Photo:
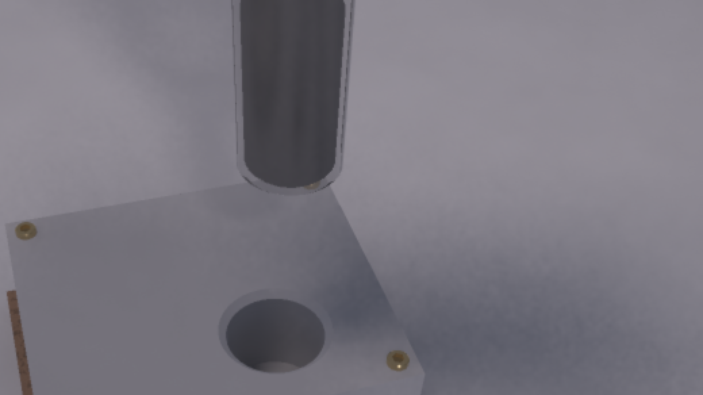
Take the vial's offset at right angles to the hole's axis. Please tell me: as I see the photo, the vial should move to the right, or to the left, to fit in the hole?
To the left
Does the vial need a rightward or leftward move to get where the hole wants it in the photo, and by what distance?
Leftward, 2.4 mm
